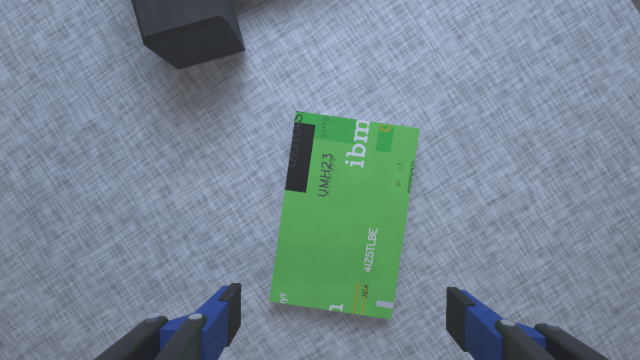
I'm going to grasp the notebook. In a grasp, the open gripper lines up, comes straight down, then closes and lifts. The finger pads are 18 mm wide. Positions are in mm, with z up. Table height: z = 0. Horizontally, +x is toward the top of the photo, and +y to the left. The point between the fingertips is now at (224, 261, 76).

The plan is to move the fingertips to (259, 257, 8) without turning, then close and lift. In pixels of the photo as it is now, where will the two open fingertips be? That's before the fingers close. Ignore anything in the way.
(272, 213) and (415, 215)

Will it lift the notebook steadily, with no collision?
Yes

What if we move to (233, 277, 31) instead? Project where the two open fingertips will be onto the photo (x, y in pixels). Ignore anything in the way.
(234, 259) and (392, 262)

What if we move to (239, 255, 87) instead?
(249, 278) and (469, 282)

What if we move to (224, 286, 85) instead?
(182, 311) and (398, 316)

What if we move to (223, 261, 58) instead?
(249, 291) and (433, 294)

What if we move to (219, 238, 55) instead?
(293, 296) and (474, 300)

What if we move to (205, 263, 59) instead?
(246, 325) and (429, 329)
